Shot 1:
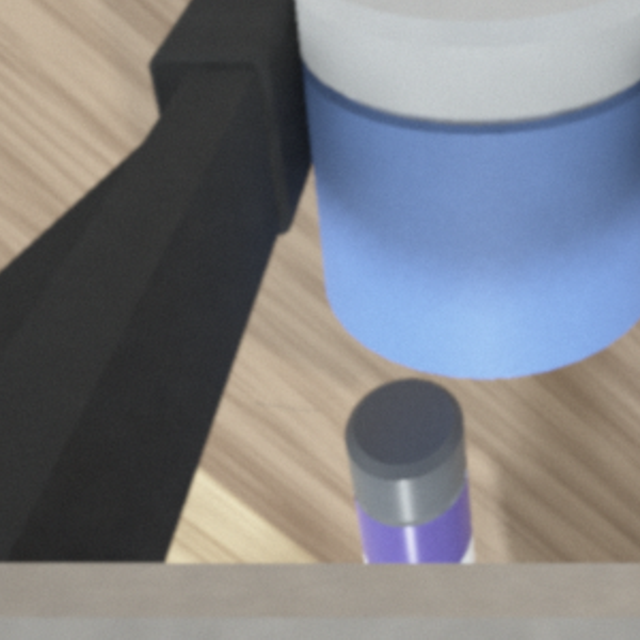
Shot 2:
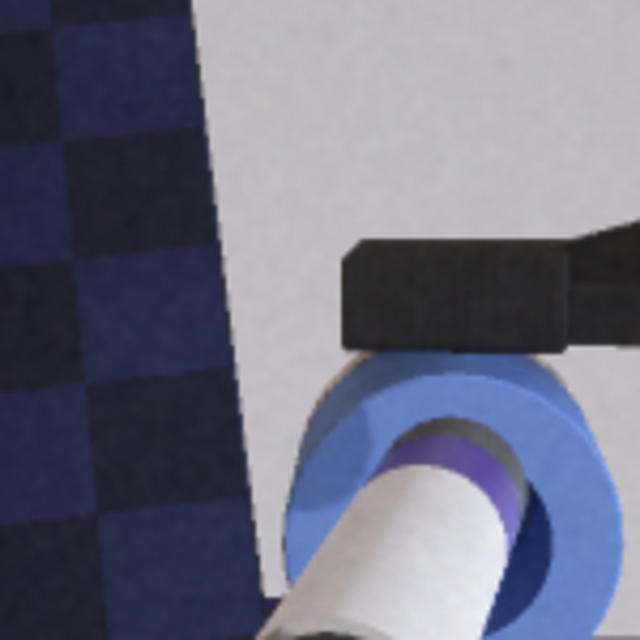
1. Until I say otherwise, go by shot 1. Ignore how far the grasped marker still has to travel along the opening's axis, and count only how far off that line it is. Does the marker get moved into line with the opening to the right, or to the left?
right
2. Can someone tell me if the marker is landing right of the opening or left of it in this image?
It's landing left of it.
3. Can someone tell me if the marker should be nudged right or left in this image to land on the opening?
It should be nudged right.
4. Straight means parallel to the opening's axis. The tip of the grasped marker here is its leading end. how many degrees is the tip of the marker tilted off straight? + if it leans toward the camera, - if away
+8°
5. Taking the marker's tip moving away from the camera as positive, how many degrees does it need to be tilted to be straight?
8°
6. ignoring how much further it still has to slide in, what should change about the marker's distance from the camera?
make it closer
